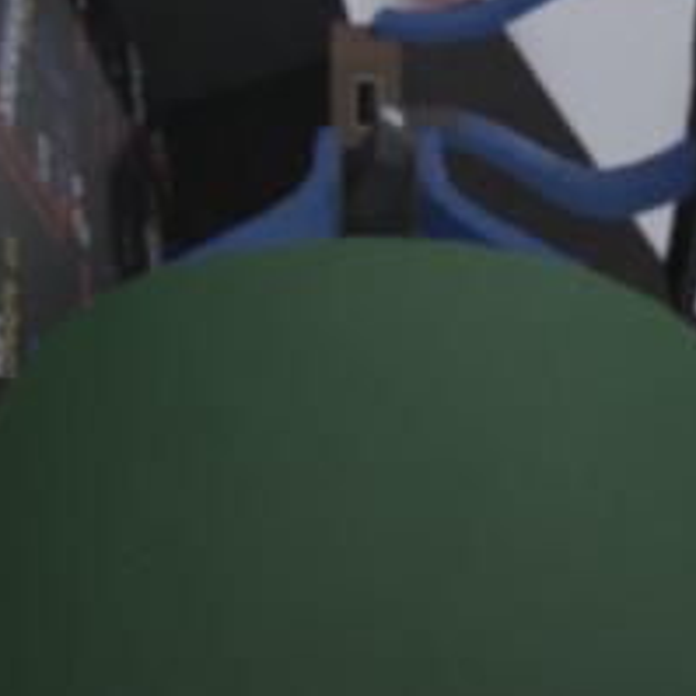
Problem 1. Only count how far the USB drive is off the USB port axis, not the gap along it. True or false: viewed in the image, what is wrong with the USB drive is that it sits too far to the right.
True

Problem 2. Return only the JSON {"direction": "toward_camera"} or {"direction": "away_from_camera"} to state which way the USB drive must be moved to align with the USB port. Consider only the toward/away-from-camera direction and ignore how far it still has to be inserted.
{"direction": "away_from_camera"}

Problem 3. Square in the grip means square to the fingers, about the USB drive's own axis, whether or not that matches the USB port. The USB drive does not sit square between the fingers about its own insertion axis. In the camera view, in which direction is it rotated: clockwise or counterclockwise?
Clockwise

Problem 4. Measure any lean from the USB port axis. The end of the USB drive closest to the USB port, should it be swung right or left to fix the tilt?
It should be swung left.

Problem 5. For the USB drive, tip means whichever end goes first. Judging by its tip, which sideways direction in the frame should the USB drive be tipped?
Left

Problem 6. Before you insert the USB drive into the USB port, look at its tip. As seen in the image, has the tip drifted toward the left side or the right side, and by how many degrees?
The right side, 3 degrees

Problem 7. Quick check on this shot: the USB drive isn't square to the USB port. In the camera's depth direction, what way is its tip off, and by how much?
Away from the camera, 9°

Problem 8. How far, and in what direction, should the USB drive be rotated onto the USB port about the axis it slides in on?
30 degrees counterclockwise

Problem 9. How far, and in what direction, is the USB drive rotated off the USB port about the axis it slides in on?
30 degrees clockwise

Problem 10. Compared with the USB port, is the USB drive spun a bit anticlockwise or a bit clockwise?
clockwise
